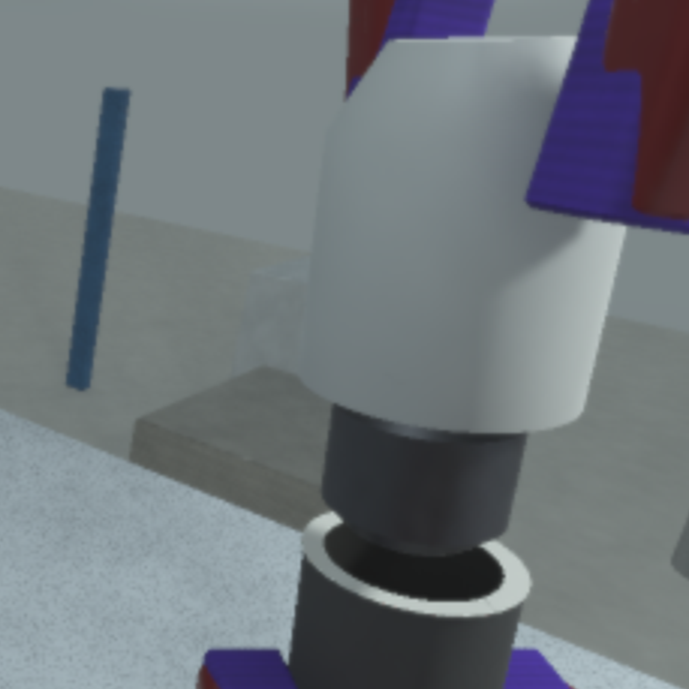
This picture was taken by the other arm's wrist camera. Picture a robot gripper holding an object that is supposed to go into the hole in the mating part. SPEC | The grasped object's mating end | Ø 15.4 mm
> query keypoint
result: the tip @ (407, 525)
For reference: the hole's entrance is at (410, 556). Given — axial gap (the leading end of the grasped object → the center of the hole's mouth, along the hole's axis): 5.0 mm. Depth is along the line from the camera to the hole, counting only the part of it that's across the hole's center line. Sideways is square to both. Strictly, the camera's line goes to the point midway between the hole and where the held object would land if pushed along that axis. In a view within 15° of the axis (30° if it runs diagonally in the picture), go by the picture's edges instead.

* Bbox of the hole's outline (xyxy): [323, 517, 504, 602]
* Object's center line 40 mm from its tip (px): (486, 66)
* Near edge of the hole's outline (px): (403, 597)
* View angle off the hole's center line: 62.0°
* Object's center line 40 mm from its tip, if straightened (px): (486, 66)
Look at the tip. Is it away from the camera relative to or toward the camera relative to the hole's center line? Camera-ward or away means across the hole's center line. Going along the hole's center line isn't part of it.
Toward
